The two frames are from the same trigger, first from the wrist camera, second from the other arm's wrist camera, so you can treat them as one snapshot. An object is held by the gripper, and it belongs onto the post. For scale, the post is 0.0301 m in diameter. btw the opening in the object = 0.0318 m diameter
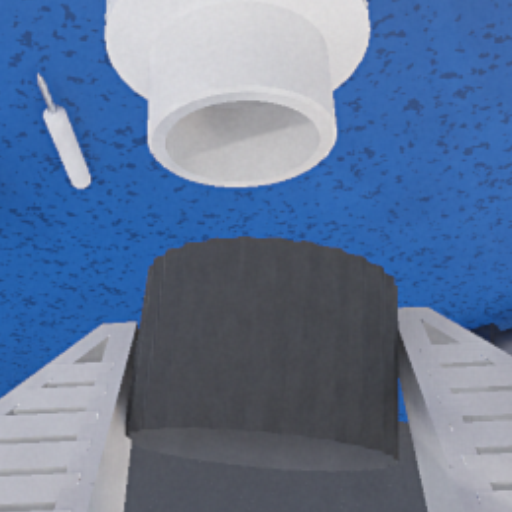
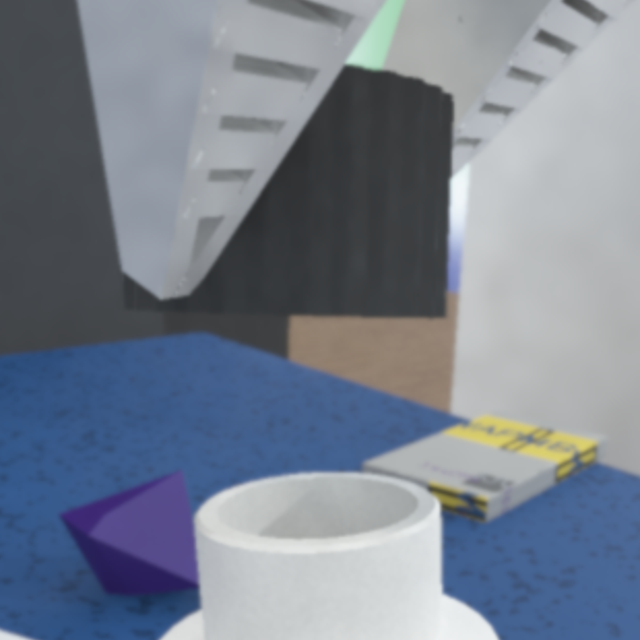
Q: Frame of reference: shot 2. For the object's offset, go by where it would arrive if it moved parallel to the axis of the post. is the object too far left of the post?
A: yes

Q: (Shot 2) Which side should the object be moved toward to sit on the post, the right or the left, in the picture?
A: right

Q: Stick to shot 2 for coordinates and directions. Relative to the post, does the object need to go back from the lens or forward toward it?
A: Back from the lens, 2 mm.

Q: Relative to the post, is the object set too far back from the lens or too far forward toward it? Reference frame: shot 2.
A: Too far forward toward the lens, 2 mm.

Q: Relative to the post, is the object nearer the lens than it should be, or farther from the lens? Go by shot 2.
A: Nearer

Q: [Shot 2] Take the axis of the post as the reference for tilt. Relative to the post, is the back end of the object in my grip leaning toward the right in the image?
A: Yes

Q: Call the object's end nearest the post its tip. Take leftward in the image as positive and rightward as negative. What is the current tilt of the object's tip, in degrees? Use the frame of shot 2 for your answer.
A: 4°

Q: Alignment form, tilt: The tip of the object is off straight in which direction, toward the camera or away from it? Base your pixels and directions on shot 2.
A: The tip is off straight by 6° toward the camera.
